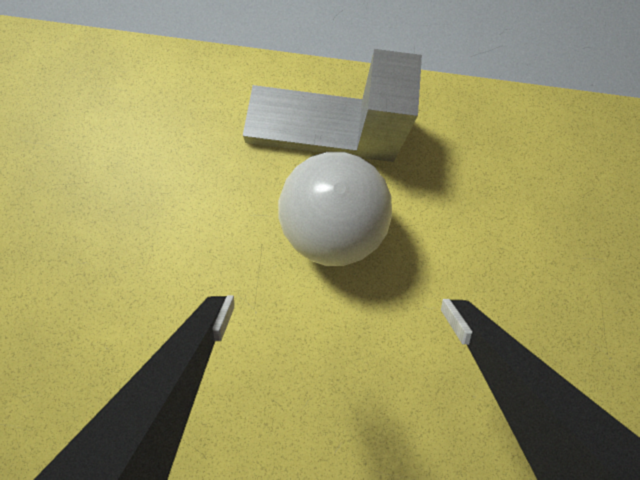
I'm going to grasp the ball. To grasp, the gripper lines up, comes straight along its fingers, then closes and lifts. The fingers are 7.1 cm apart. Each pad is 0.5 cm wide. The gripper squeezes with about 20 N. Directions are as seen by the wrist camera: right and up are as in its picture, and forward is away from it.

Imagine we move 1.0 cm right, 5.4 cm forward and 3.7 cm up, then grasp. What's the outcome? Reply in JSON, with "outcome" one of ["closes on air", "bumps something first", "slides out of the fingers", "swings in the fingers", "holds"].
{"outcome": "slides out of the fingers"}

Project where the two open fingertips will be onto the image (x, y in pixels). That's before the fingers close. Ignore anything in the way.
[280, 206] and [422, 210]

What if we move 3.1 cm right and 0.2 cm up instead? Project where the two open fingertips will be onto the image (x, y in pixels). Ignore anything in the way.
[325, 295] and [530, 298]

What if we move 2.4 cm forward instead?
[249, 290] and [420, 293]

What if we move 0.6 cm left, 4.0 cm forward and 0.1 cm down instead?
[243, 287] and [398, 289]

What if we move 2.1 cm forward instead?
[248, 291] and [422, 294]

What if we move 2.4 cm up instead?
[234, 230] and [441, 234]

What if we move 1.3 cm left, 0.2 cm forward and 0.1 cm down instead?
[200, 301] and [403, 304]

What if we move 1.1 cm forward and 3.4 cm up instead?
[242, 204] and [430, 208]

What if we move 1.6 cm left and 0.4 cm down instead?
[188, 312] and [395, 315]
